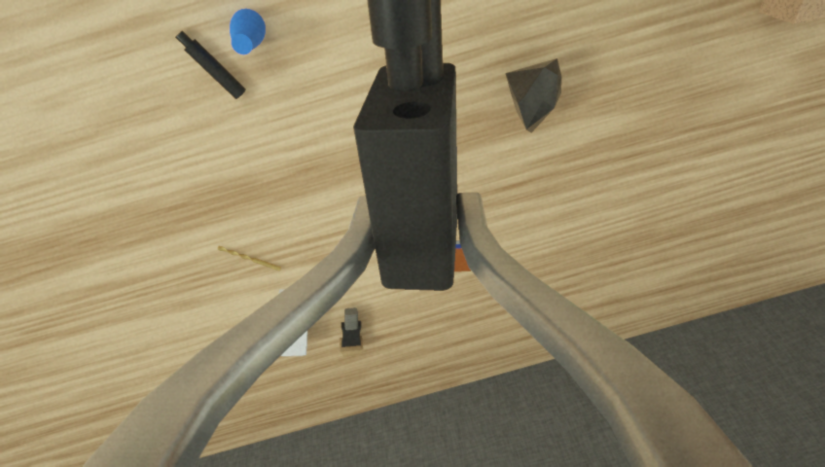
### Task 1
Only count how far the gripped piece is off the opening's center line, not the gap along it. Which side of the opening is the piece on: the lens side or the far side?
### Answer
the lens side
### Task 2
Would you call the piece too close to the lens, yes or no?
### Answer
Yes
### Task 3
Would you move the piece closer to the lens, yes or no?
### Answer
No
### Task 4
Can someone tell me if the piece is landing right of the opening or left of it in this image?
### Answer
It's landing left of it.
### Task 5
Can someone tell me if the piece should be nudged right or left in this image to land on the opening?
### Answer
It should be nudged right.
